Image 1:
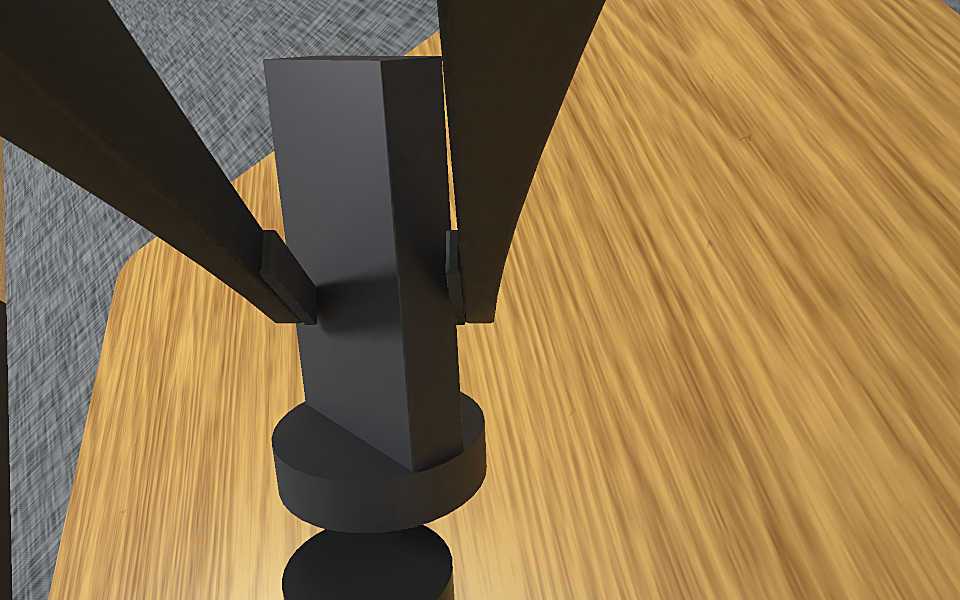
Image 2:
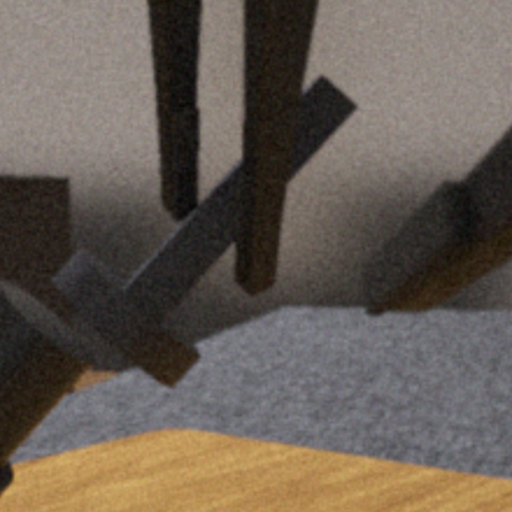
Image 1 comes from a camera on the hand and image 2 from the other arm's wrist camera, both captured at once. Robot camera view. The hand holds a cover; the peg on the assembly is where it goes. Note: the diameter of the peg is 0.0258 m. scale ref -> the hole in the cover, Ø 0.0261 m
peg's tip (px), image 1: (368, 568)
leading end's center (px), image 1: (383, 472)
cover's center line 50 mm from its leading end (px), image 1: (356, 181)
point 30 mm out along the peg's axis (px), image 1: (350, 393)
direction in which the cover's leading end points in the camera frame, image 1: [0.04, 0.94, 0.33]
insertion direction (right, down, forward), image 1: [0.03, 0.93, 0.37]
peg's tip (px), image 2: (47, 322)
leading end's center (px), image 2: (112, 333)
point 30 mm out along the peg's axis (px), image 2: (142, 212)
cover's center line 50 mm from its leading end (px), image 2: (271, 160)
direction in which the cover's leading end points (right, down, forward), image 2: [-0.67, 0.74, 0.11]
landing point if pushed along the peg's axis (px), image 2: (97, 351)
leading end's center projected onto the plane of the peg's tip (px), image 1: (386, 499)

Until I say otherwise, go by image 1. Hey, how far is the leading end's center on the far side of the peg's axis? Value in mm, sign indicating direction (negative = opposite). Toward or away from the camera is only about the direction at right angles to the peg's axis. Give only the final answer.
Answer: 17.3

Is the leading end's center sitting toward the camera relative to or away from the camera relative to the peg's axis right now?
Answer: away

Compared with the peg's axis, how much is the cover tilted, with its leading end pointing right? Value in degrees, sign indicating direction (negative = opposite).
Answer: 0

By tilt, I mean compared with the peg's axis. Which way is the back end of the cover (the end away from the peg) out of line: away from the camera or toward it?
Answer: Away from the camera

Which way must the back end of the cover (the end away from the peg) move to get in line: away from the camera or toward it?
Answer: Toward it
